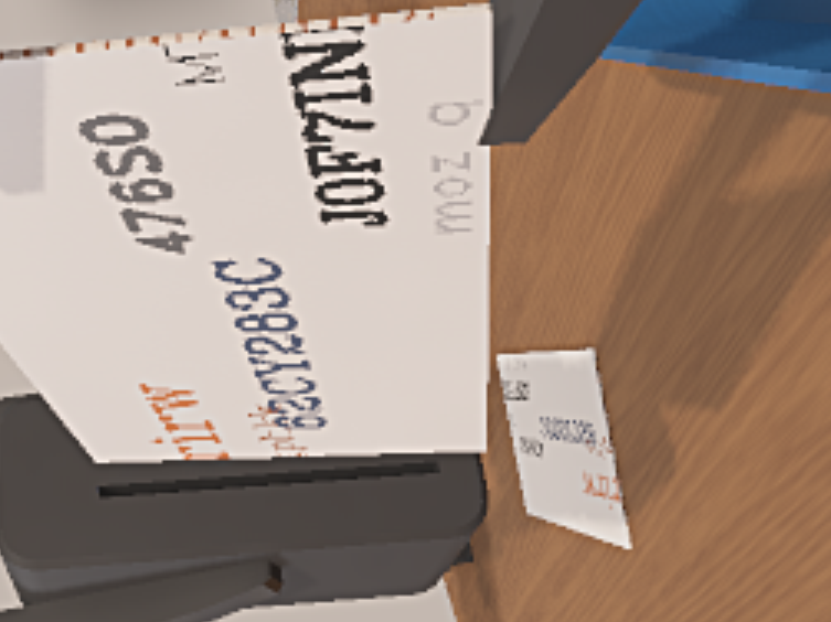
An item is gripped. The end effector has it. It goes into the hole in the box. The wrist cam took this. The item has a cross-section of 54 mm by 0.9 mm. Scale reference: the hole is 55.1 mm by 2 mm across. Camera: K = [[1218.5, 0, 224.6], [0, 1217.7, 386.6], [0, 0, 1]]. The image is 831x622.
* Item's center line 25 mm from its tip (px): (255,379)
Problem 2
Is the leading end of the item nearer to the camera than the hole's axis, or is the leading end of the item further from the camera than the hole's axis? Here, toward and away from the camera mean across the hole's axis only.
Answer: Nearer
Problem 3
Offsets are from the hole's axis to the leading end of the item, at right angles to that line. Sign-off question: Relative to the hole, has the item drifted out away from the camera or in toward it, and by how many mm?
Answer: In toward the camera, 6.5 mm
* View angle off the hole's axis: 21 deg
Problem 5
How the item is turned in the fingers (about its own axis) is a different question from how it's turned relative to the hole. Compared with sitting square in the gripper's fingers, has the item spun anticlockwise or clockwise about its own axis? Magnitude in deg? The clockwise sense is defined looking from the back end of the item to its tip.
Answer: 8 deg clockwise
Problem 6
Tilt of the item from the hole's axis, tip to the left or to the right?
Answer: Right
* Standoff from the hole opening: 27.8 mm
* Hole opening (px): (270,479)
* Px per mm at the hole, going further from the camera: 5.8
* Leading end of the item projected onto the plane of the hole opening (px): (270,518)
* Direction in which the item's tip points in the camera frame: [0.19, 0.41, 0.89]
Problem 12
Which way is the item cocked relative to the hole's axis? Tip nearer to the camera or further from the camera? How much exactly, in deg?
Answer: 3 deg further
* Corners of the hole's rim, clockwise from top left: (100,486), (435,461), (437,473), (101,497)
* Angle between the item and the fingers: 14 deg
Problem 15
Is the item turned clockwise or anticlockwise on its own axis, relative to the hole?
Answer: Clockwise
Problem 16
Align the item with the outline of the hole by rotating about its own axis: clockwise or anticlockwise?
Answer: Anticlockwise
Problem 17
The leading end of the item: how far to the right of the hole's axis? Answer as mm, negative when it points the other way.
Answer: 1.4
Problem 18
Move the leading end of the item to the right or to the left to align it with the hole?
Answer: Left
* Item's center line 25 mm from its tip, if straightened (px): (303,377)
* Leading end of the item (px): (285,454)
